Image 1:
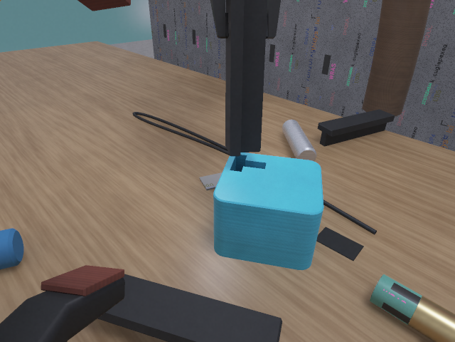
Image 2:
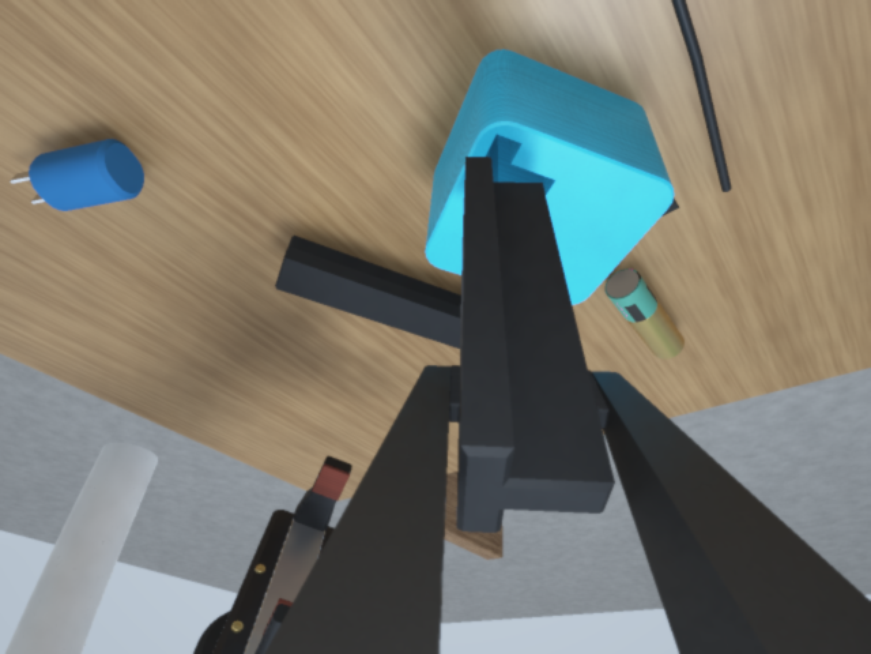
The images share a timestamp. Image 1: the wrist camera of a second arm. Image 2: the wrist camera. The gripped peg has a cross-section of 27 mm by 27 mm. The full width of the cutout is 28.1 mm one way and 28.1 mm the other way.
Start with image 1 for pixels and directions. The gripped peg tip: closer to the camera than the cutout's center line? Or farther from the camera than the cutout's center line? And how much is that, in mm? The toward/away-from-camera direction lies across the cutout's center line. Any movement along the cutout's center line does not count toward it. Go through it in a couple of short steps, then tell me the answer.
Image 1: tip at (243, 151), cutout at (249, 163)
Image 2: tip at (502, 193), cutout at (515, 179)
Let g be the gap along the axis, d the offset away from image 1's camera, and s the offset to the right in image 1
s ≈ -5.5 mm
In image 1 it looks 10.3 mm out along the axis: 0.86 g + 0.51 d + 0.01 s = 10.3
In image 2 it looks 4.3 mm out along the axis: 0.58 g - 0.76 d + 0.29 s = 4.3
Solving: g = 11.5 mm, d = 1.0 mm
Answer: 1.0 mm farther

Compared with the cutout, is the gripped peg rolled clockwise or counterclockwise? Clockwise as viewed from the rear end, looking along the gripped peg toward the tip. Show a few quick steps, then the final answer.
Across its tip, its midline runs from (228, 151) to (257, 150)
Matched to the cutout, that would run from (229, 150) to (258, 152)
So it's rolled about 20° counterclockwise
Answer: counterclockwise

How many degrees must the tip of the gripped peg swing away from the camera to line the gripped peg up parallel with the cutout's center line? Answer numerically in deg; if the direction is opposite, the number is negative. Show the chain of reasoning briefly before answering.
If it were straight, the gripped peg would be seen about 62° from end-on
It's seen about 72° from end-on
Its rear end leans 72 - 62 = 10° farther from the camera, so its tip points closer to the camera
Answer: 10

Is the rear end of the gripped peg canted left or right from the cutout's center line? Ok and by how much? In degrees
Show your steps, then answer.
Tip at (243, 151)
50 mm back along its center line: (245, 89)
If it were straight, that would be at (246, 92)
The difference has a component of 1.5 px left
At about 1.31 px/mm, that's 1.5 / 1.31 = 1.1 mm
Its rear end leans asin(1.1 / 50) = 1° that way, so its tip points right
Answer: 1° left
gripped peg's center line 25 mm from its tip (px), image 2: (505, 229)
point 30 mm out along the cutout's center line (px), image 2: (517, 233)
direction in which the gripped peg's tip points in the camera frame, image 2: [0.05, -0.65, 0.76]
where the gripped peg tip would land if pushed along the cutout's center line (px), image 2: (501, 173)
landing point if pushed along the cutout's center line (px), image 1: (242, 162)

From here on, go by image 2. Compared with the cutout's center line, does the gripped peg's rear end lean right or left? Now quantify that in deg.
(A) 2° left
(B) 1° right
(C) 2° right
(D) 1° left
C

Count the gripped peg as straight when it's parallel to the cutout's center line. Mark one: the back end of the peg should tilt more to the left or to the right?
left
